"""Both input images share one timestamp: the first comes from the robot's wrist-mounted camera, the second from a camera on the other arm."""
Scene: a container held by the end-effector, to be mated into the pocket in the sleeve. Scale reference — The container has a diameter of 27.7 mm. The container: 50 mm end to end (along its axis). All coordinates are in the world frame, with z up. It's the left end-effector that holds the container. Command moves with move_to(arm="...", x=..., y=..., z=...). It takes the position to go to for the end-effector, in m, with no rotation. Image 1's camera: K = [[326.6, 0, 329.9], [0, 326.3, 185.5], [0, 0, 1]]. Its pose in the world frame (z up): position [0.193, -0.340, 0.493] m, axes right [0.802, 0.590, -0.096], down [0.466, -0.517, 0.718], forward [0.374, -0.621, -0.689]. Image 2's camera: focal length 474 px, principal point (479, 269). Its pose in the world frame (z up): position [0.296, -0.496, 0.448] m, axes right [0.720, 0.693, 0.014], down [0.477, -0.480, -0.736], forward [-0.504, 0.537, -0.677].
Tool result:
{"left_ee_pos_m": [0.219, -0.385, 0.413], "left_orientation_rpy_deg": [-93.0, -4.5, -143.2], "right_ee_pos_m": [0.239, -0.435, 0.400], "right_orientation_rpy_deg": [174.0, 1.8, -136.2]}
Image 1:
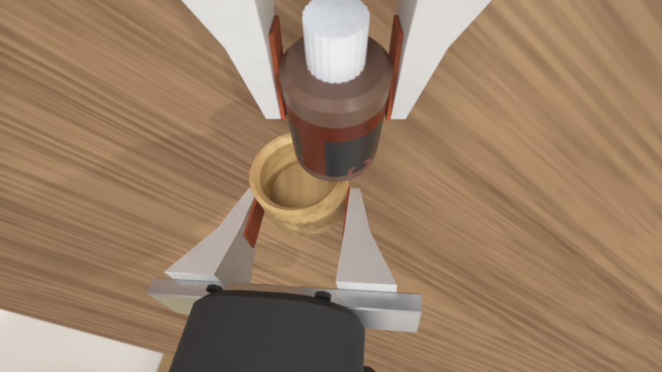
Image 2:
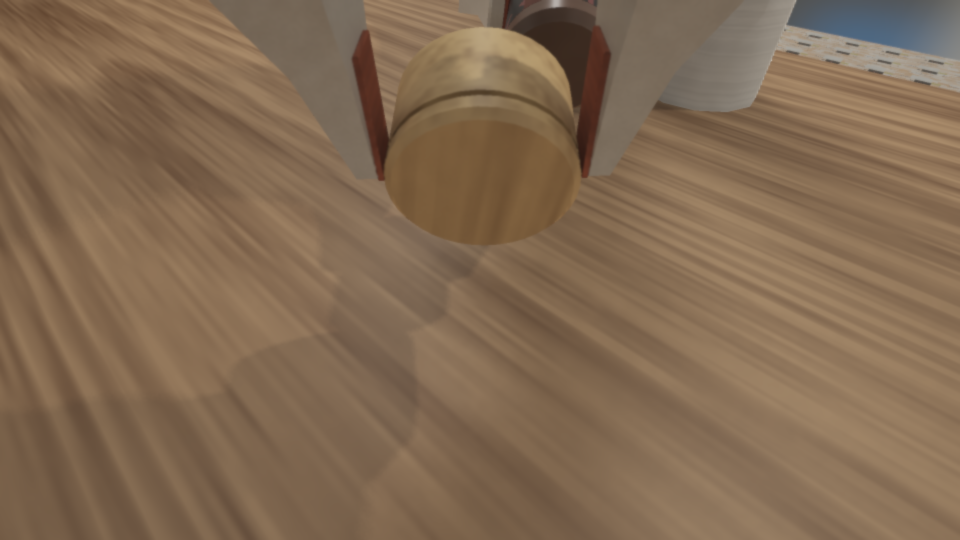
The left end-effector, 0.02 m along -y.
move_to(arm="left", x=0.219, y=-0.405, z=0.413)
